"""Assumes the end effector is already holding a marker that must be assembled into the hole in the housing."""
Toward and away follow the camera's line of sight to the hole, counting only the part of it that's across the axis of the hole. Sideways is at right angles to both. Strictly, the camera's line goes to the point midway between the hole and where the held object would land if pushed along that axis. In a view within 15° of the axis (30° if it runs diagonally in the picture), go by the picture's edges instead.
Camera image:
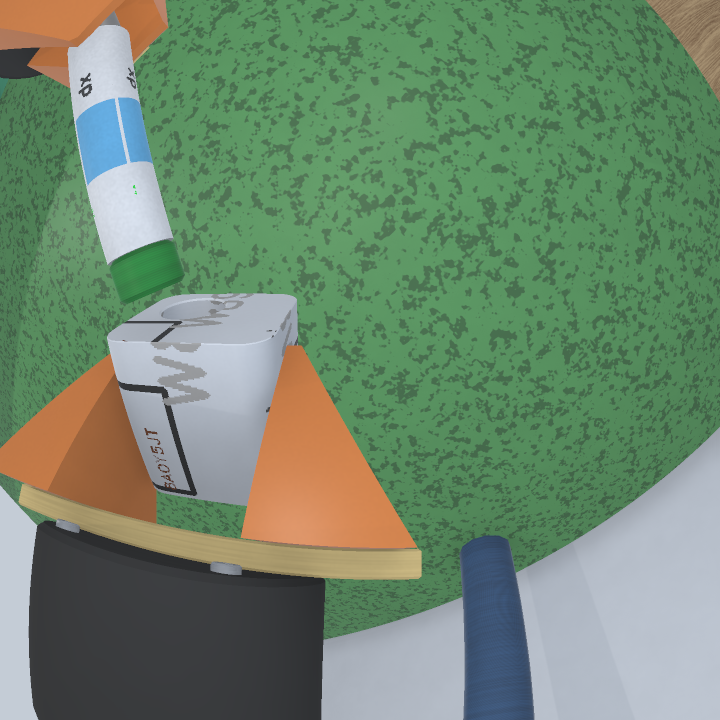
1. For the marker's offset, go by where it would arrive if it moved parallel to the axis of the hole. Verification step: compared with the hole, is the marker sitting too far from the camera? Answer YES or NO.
NO
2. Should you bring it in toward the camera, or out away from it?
Out away from it
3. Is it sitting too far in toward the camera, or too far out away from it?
Too far in toward the camera
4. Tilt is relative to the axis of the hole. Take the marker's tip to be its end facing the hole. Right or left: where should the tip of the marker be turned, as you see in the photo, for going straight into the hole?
left
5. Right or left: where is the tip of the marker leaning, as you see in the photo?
right
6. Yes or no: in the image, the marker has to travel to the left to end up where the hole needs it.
No
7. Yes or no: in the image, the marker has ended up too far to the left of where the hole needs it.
Yes
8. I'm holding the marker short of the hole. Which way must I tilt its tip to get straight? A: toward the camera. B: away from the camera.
B
